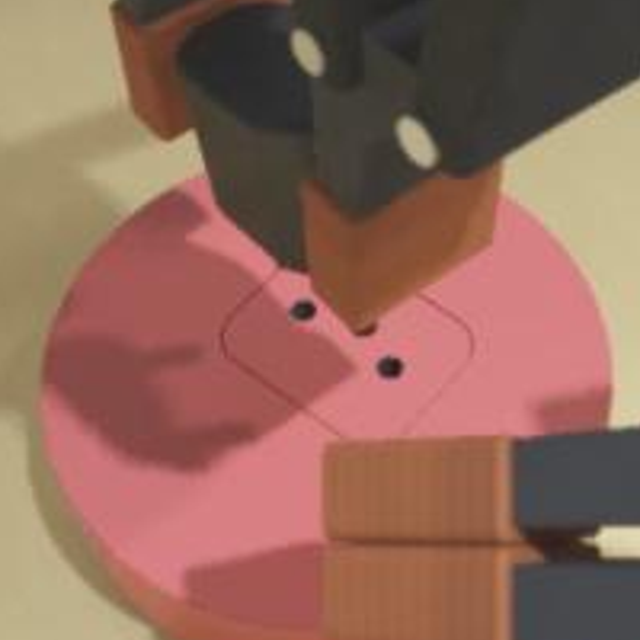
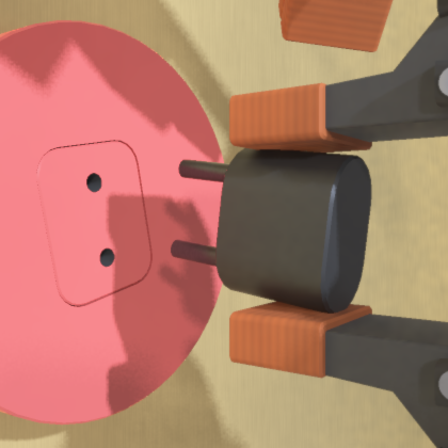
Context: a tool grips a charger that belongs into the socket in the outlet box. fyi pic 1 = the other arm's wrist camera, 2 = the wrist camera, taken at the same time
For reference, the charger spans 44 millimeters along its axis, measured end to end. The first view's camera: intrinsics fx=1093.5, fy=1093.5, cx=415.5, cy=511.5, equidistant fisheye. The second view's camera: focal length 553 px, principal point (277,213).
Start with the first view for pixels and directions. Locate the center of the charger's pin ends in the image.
(325,294)
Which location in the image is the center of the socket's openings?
(345,338)
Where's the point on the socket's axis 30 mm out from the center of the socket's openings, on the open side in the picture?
(341,224)
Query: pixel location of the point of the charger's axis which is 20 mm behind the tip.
(305,199)
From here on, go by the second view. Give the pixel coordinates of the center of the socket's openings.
(100,220)
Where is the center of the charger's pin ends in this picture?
(179,208)
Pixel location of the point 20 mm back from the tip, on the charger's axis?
(248,219)
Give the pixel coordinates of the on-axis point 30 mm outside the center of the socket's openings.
(193,221)
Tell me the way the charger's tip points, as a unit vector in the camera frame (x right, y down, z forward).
[-0.85, -0.13, 0.51]
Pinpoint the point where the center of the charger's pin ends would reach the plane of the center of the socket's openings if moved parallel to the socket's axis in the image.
(118,208)
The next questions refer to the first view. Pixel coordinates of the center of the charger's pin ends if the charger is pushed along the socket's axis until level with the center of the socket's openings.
(330,367)
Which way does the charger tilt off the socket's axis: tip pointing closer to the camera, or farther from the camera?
closer
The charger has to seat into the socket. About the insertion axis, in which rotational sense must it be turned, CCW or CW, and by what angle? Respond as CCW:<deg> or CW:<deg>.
CCW:12
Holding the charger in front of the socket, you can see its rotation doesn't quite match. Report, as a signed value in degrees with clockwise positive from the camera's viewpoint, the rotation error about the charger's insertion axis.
+12 degrees
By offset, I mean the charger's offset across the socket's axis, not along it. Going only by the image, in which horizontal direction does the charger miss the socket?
Leftward
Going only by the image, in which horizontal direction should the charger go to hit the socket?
Rightward
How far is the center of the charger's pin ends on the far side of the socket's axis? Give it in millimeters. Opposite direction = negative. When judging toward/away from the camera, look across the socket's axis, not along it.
-6
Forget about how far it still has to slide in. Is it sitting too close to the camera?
Yes
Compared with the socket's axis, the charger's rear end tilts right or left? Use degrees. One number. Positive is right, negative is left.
-5
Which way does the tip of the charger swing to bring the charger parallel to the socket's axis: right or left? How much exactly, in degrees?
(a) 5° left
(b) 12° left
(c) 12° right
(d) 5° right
a
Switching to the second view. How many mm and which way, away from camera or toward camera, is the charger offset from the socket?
6 mm away from the camera.
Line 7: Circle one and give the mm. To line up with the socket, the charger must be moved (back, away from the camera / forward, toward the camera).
Forward, toward the camera, 6 mm
